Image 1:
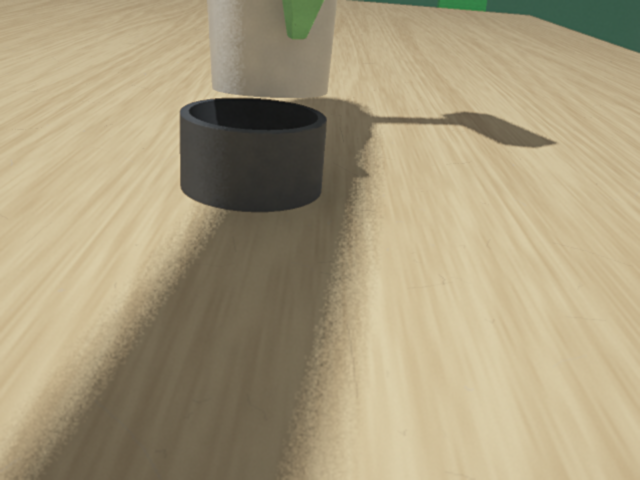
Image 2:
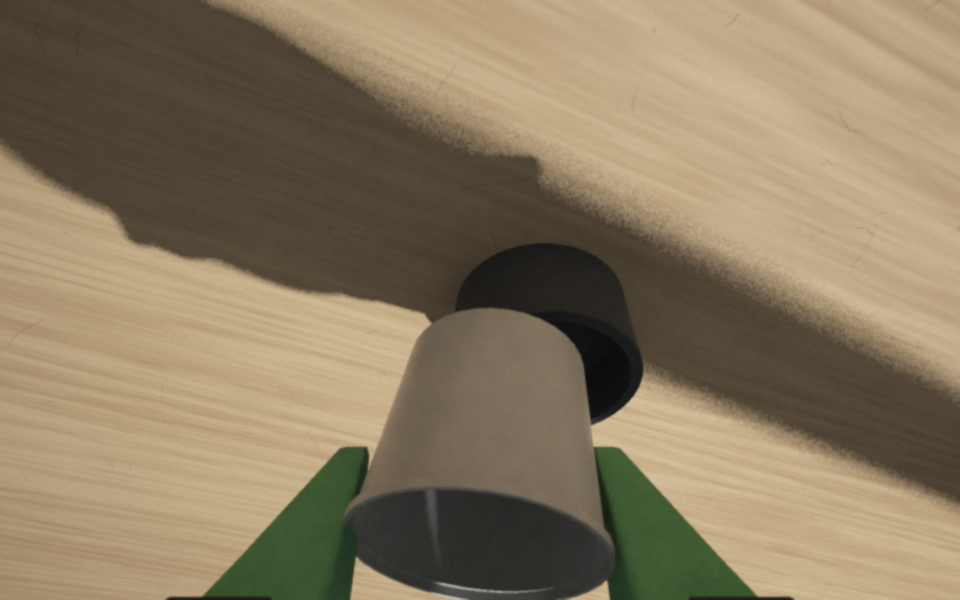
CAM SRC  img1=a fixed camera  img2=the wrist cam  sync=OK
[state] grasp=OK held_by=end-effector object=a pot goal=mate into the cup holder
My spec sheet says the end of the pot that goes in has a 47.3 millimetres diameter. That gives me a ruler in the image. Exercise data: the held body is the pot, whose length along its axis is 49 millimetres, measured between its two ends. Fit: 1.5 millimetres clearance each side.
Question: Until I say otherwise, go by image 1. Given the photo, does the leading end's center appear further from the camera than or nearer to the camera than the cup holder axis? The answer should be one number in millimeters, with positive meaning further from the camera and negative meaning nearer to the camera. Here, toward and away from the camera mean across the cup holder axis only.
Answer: 17.3
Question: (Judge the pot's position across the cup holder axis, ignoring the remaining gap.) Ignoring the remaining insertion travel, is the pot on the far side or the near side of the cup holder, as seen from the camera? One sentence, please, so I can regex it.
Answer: It is on the far side.
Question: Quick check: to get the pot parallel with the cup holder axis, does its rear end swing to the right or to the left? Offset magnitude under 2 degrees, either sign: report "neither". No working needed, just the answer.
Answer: neither
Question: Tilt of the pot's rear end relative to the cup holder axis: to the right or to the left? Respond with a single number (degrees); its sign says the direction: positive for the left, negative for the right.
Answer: 1
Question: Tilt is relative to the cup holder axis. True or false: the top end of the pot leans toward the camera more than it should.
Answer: False
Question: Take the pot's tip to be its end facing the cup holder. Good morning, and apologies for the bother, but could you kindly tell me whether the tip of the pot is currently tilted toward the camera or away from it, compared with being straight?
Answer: Toward
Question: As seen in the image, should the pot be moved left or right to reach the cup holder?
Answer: Left
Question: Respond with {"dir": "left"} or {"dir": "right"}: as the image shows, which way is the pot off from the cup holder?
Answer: {"dir": "right"}
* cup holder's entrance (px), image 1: (254, 113)
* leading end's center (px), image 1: (270, 90)
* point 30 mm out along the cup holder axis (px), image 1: (257, 33)
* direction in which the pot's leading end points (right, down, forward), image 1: [-0.05, 0.94, 0.33]
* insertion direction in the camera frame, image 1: [-0.08, 0.91, 0.40]
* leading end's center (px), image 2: (495, 371)
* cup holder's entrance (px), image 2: (544, 381)
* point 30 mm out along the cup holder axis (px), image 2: (552, 474)
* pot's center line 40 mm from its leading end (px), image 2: (479, 514)
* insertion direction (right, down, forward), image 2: [0.03, -0.67, 0.74]
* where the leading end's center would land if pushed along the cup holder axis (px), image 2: (496, 355)
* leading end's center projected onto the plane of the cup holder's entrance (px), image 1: (269, 104)
